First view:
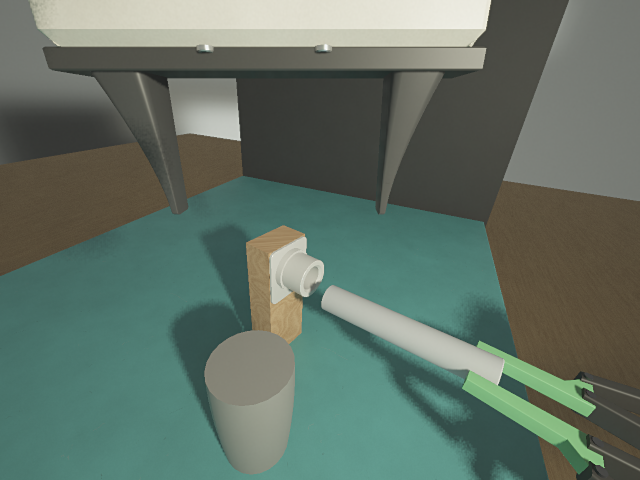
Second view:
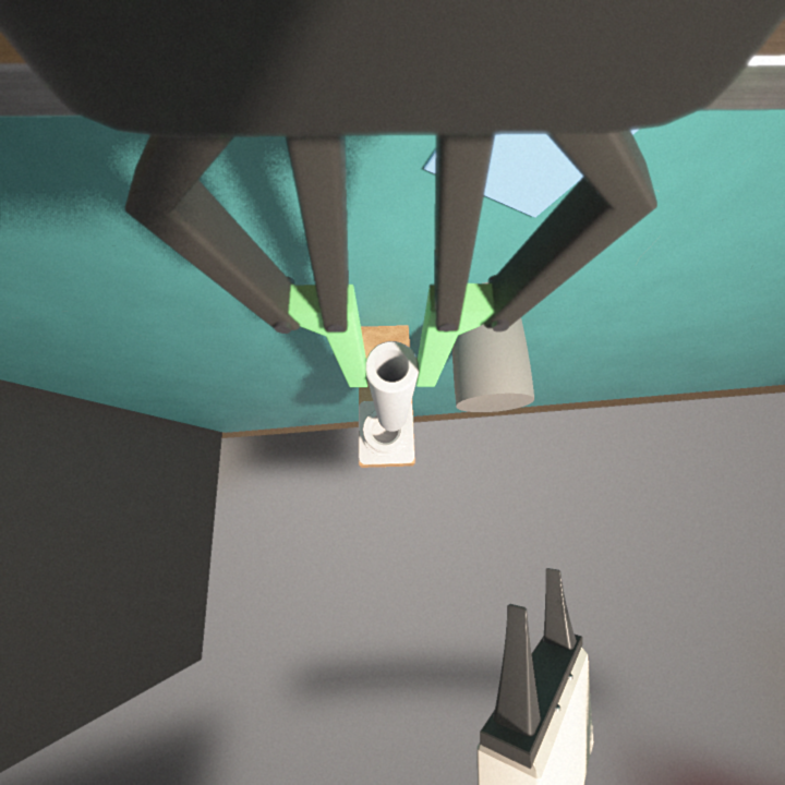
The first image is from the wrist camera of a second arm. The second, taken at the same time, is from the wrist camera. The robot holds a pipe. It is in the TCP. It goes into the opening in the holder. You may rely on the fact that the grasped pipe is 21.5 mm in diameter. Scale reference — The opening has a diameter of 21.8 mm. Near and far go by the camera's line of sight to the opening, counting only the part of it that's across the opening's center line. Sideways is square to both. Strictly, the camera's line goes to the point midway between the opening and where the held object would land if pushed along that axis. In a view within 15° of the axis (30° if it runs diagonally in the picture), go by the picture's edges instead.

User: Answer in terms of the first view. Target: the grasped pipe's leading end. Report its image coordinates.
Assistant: [329, 297]
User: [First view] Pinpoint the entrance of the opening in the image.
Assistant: [312, 278]
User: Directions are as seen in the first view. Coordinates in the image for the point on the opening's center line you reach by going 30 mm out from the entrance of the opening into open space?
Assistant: [342, 293]
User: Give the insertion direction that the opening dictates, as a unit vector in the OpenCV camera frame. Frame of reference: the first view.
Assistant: [-0.81, -0.33, 0.49]
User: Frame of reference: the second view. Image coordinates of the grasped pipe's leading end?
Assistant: [392, 416]
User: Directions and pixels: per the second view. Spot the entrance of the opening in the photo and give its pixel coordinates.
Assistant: [384, 428]
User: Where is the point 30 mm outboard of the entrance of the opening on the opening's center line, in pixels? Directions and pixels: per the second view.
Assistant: [384, 421]
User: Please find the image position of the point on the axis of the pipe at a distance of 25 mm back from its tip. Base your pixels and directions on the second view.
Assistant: [392, 410]
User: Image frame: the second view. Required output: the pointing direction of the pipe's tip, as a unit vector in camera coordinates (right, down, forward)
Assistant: [0.00, 0.21, 0.98]
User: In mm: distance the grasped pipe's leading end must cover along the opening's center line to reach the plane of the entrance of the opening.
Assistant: 22 mm
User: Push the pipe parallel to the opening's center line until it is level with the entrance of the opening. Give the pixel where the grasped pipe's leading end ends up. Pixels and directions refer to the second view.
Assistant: [392, 422]
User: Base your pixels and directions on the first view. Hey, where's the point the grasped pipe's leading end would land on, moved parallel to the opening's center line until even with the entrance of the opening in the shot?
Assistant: [308, 286]
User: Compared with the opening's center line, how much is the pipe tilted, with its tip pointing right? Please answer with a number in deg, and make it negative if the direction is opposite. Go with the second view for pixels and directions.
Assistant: 0
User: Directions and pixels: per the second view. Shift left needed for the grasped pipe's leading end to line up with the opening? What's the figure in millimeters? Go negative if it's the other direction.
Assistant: +6
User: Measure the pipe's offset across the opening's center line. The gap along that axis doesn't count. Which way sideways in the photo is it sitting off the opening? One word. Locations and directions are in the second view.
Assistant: right
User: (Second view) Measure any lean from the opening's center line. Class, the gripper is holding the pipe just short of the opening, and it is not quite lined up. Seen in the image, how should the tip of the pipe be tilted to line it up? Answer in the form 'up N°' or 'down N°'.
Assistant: down 3°
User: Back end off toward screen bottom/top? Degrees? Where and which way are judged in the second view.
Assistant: Toward screen bottom, 3°
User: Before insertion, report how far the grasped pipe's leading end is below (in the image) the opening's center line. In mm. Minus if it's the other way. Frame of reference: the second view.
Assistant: -5
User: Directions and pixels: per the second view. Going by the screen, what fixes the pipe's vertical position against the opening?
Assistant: Bring it lower
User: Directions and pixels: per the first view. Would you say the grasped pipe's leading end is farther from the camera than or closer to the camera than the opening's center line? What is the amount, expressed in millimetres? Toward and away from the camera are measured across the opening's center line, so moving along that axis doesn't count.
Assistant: 1 mm closer
